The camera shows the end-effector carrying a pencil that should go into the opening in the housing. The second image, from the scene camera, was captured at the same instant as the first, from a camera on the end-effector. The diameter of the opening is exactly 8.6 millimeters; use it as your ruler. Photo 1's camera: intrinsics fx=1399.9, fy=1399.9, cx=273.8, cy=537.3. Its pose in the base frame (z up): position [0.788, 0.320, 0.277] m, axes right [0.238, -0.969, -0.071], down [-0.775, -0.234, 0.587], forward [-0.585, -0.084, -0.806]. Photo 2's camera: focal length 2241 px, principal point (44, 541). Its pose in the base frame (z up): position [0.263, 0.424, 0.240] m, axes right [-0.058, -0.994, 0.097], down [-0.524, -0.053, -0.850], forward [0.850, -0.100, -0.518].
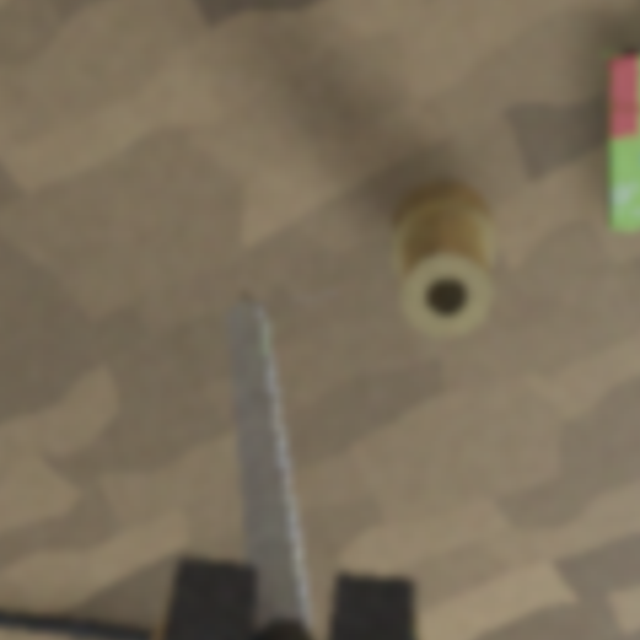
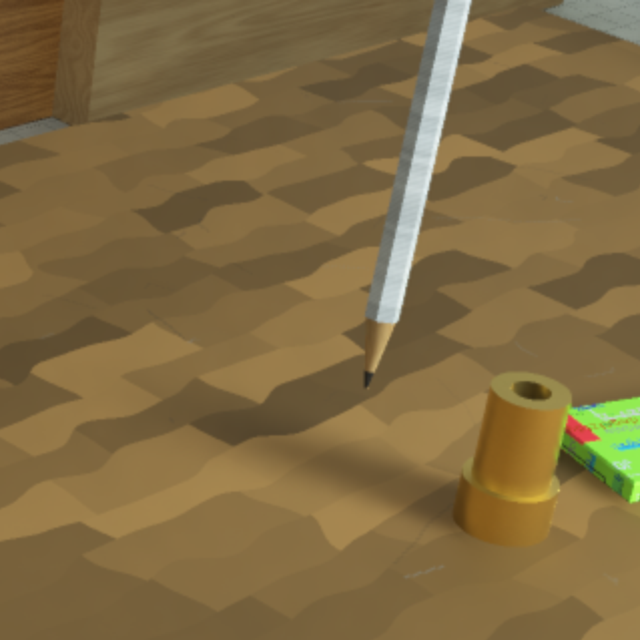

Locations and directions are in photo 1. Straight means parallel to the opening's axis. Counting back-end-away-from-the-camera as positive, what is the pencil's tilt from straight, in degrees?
-10 degrees

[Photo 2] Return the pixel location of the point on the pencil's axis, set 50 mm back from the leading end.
(419, 148)

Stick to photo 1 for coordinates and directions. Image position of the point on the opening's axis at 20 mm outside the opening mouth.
(449, 347)

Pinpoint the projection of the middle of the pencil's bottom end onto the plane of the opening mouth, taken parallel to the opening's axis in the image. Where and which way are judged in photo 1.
(244, 286)

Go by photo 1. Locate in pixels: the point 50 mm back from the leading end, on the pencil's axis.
(253, 384)

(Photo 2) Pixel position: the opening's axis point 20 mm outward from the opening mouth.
(551, 304)

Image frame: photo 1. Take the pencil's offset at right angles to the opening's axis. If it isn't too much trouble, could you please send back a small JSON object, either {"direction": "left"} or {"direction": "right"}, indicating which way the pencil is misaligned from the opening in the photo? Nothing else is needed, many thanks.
{"direction": "left"}

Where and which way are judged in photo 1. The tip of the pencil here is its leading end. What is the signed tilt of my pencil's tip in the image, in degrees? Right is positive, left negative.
-7°

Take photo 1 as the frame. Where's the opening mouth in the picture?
(446, 297)

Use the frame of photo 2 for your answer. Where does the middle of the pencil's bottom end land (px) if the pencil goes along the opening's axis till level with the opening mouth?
(363, 398)

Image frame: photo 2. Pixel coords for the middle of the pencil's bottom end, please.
(365, 388)

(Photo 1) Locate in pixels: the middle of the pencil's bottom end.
(243, 292)

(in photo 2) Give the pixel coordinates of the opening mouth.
(531, 390)

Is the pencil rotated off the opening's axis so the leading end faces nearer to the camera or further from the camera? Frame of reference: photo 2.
Nearer

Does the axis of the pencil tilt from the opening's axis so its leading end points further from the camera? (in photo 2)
No
